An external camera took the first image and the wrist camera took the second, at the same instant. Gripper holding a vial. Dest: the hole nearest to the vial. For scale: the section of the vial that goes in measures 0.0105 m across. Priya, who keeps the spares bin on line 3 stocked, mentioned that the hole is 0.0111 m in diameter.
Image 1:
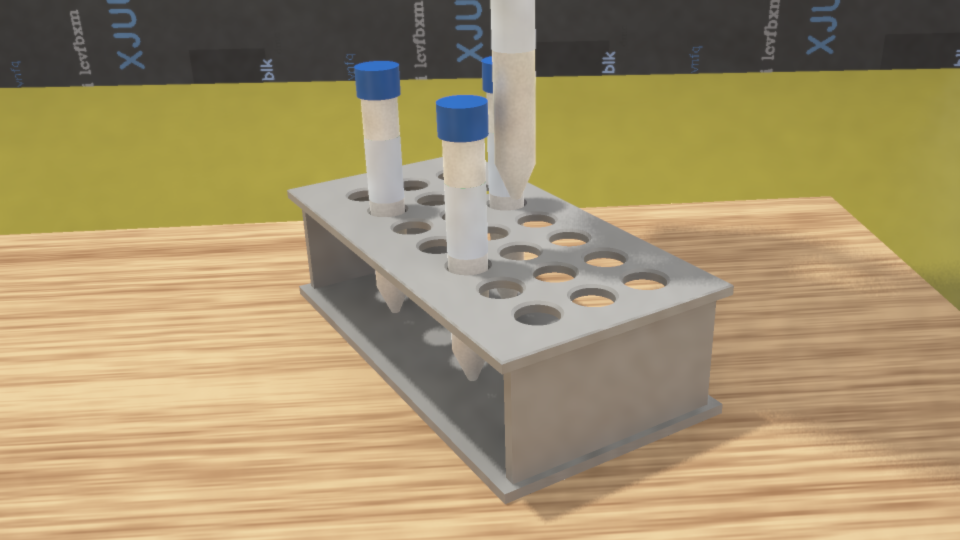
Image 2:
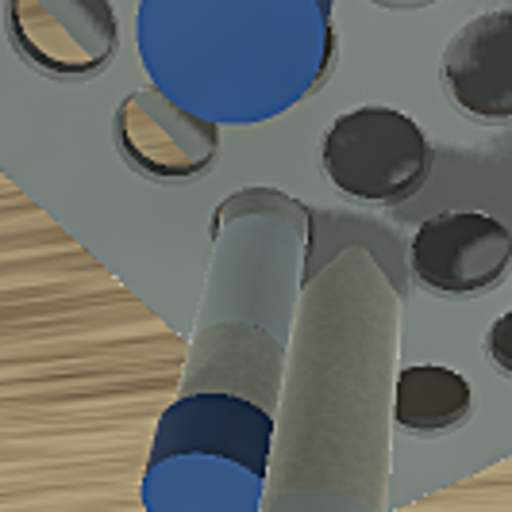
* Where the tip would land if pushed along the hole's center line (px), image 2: (366, 171)
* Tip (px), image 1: (515, 197)
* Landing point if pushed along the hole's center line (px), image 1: (516, 253)
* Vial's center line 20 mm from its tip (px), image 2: (339, 384)

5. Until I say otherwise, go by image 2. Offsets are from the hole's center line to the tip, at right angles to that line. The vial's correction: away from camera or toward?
Toward the camera.
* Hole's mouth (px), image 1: (520, 250)
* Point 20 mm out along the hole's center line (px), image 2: (360, 267)
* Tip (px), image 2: (355, 255)
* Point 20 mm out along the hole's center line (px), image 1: (519, 180)

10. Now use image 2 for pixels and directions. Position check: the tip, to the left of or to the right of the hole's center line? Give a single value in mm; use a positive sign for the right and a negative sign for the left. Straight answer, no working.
-0.6

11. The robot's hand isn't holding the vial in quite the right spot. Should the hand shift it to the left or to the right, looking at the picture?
It should shift it to the right.
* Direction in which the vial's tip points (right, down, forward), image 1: [0.03, 0.91, 0.42]
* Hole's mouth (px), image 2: (374, 158)

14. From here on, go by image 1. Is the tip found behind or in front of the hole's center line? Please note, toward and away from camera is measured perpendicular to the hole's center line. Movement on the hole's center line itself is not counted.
In front

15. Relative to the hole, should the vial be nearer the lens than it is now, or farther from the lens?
Farther
